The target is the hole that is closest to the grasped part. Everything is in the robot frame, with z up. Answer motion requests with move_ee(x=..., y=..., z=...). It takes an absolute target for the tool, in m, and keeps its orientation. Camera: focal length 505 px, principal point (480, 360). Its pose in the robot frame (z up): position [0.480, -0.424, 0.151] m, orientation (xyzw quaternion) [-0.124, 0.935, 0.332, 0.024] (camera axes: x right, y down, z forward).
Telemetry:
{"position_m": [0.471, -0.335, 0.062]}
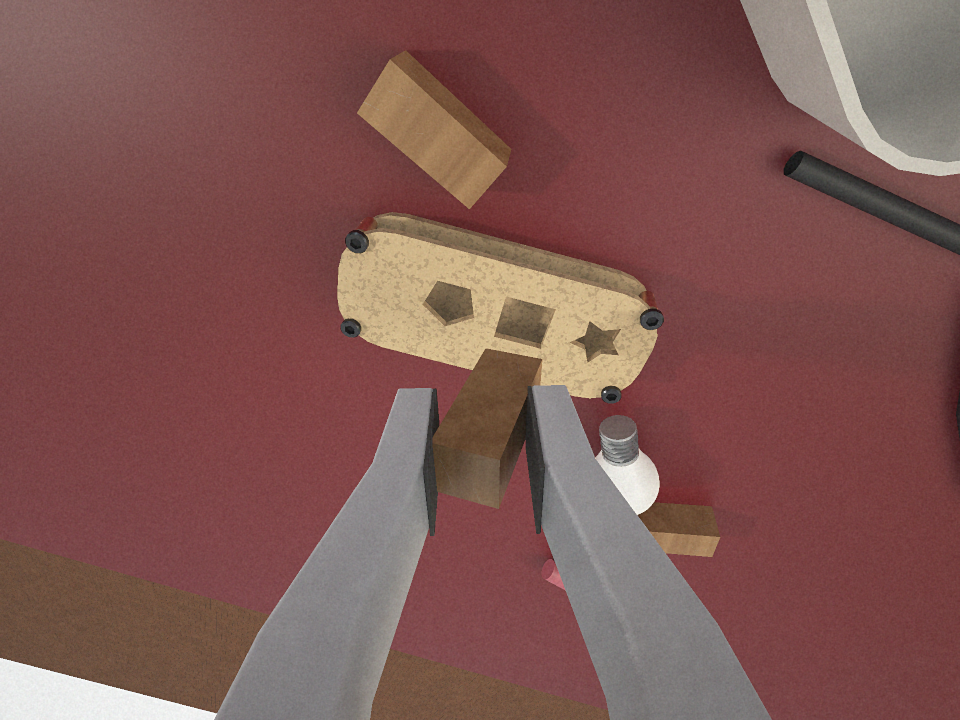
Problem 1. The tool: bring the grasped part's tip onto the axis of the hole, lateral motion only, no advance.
move_ee(x=0.469, y=-0.333, z=0.062)

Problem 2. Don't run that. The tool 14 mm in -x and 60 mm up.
move_ee(x=0.457, y=-0.335, z=0.122)
